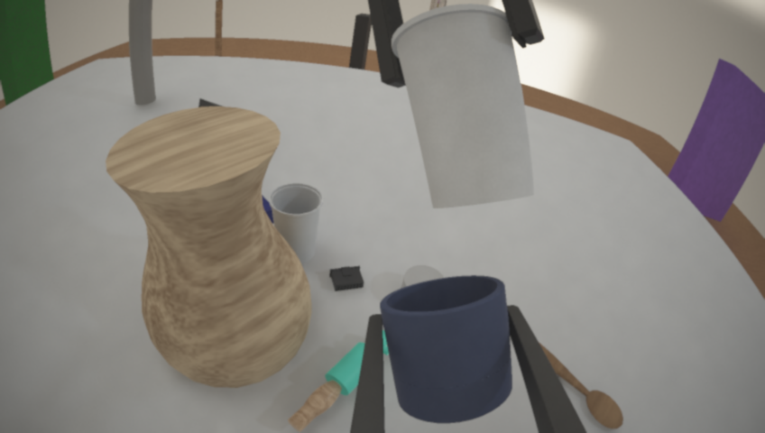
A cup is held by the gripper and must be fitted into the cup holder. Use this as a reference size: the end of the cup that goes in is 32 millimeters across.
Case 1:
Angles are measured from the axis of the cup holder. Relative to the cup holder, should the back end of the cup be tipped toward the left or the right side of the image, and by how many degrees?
Toward the left side, 2.0 degrees
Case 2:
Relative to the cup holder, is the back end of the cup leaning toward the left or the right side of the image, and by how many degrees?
Toward the right side, 2.0 degrees
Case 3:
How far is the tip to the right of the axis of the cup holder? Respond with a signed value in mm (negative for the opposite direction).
+17.4
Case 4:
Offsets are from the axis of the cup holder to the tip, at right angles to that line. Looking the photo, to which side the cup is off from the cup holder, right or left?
Right
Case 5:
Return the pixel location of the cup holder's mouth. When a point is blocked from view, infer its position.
(441, 292)
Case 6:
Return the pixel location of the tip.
(483, 201)
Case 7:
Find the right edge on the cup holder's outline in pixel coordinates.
(497, 283)
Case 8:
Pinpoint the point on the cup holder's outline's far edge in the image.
(443, 278)
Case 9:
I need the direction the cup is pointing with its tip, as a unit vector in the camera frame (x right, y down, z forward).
[0.15, 0.99, 0.03]
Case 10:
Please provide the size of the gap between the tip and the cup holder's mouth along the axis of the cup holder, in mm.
26.1
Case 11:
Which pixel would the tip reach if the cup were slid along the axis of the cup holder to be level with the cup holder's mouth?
(495, 282)
